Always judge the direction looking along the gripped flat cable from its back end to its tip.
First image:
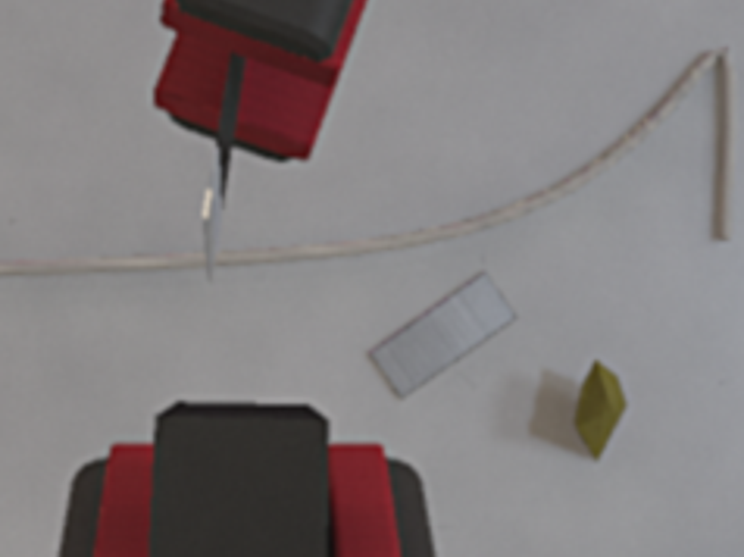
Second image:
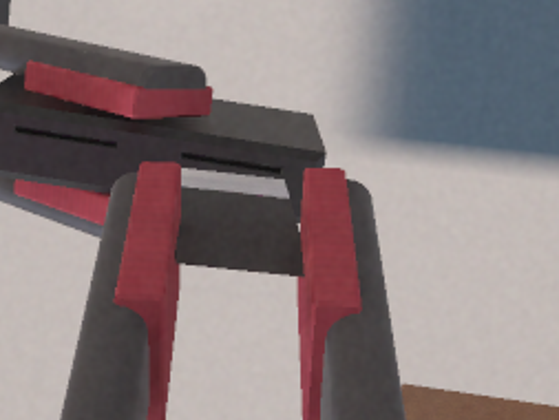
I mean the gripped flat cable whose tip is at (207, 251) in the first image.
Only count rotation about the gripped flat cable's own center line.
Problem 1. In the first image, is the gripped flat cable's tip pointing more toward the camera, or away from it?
Toward
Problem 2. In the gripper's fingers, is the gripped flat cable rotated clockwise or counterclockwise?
Clockwise
